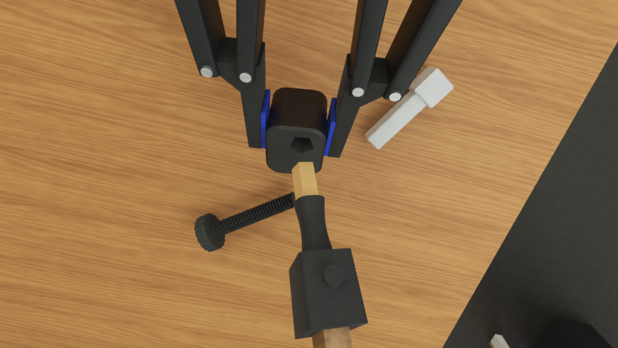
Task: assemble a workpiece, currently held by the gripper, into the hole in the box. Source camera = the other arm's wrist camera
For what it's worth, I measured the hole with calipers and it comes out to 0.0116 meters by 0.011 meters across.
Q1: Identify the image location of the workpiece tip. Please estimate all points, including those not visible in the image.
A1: [303, 167]
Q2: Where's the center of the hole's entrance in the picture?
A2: [301, 144]
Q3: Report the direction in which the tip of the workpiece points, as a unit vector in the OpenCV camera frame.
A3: [-0.14, -0.85, 0.51]
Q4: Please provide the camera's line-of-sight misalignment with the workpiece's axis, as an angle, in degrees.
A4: 58
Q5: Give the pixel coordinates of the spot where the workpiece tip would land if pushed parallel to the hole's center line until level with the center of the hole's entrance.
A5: [305, 146]
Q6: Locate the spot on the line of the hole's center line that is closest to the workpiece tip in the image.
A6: [299, 165]
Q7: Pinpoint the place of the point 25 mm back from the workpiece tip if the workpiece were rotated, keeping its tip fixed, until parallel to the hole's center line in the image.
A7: [299, 213]
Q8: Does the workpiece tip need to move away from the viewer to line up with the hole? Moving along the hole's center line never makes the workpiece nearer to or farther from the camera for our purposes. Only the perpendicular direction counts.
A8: no
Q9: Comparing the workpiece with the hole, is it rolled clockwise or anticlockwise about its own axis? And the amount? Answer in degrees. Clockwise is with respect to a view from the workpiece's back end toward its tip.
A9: 8° clockwise
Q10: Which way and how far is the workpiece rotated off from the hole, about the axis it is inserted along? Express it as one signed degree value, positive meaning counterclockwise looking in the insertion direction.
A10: -8°
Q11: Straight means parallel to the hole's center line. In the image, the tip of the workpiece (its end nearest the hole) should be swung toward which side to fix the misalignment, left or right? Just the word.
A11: right
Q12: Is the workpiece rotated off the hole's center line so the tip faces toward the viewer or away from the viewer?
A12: toward
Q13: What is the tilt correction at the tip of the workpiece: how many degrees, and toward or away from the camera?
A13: 7° away from the camera
